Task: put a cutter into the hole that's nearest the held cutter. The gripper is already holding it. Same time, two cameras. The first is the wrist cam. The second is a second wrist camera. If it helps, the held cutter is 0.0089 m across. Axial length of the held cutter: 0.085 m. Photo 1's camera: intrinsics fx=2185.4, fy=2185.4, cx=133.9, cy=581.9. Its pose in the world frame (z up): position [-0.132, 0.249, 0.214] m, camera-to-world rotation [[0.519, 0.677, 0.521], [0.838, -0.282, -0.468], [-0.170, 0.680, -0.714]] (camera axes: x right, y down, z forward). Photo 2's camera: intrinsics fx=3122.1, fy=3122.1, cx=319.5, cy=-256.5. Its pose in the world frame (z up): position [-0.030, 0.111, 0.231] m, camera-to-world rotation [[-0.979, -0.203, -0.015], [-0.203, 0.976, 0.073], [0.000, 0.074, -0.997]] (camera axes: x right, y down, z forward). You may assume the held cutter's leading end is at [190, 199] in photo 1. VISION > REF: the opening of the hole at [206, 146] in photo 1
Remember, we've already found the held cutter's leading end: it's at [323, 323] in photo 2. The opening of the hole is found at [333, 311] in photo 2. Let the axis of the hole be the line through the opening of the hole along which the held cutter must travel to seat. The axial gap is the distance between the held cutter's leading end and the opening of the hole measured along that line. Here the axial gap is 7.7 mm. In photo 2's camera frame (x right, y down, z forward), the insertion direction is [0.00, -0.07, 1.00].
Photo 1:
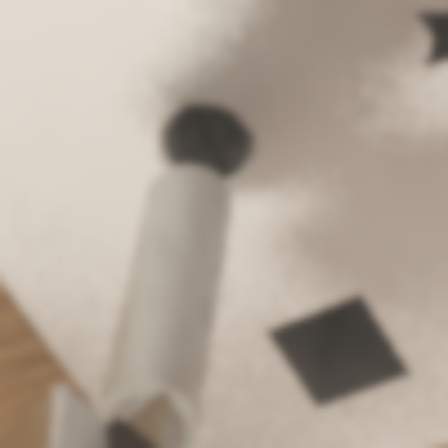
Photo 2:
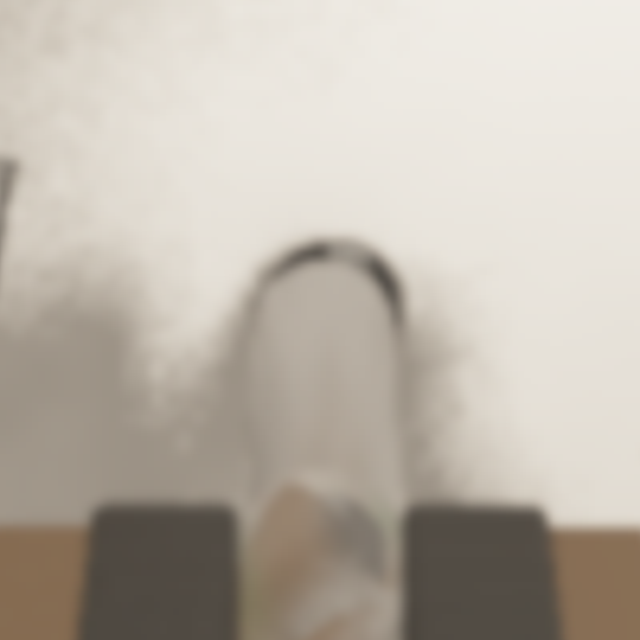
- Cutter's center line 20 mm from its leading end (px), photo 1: [168, 311]
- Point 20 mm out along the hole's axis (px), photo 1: [175, 259]
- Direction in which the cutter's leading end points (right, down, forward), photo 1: [0.12, -0.65, 0.75]
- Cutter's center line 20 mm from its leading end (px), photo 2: [322, 433]
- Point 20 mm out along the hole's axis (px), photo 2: [334, 394]
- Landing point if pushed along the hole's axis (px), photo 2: [323, 293]
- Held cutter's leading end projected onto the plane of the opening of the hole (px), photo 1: [202, 157]

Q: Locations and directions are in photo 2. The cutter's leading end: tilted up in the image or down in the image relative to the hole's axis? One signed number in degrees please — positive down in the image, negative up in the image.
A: -4

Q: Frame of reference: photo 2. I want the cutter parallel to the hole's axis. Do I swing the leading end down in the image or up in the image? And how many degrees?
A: 4° down

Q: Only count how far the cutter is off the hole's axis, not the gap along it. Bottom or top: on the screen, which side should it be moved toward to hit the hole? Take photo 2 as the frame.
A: bottom
